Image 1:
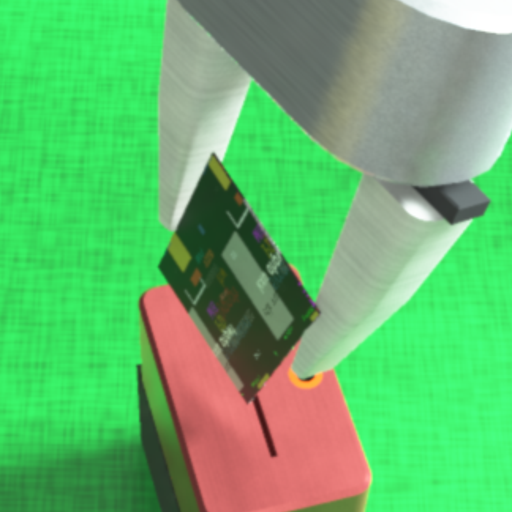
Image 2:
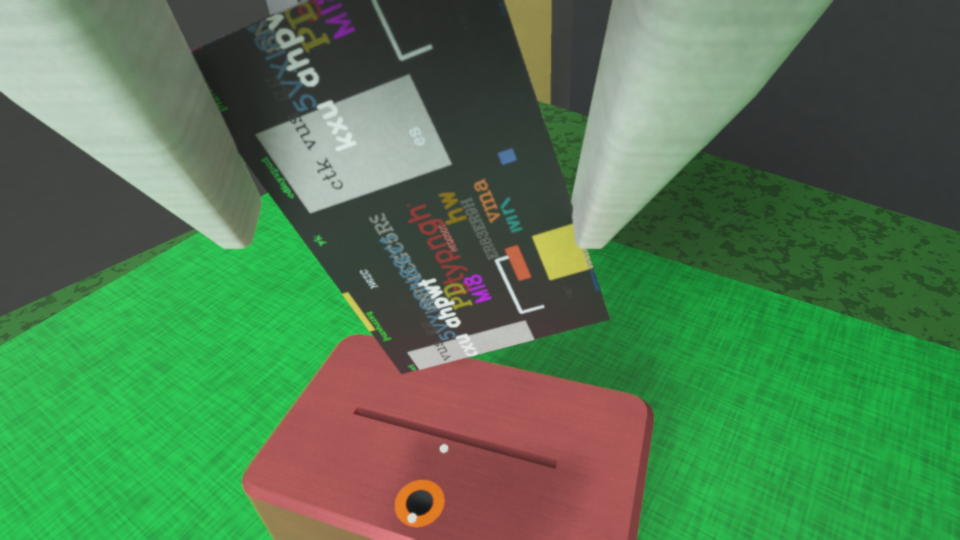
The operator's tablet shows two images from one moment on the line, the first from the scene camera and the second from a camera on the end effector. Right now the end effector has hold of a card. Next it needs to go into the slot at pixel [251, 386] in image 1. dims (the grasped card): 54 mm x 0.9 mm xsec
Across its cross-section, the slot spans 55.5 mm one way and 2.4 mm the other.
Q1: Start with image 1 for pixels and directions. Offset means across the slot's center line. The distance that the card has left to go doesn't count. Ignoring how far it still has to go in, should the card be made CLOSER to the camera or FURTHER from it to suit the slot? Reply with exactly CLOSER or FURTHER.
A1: CLOSER
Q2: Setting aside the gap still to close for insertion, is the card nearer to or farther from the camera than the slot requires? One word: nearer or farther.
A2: farther
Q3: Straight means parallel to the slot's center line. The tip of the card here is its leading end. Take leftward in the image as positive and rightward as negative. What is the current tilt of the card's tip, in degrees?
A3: 12°
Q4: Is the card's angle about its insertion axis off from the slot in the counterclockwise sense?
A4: Yes.
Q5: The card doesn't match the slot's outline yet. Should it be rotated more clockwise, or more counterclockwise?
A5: It should be rotated more clockwise.
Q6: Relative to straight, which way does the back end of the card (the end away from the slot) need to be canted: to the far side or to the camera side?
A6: Far side
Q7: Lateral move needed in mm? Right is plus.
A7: 16.4 mm
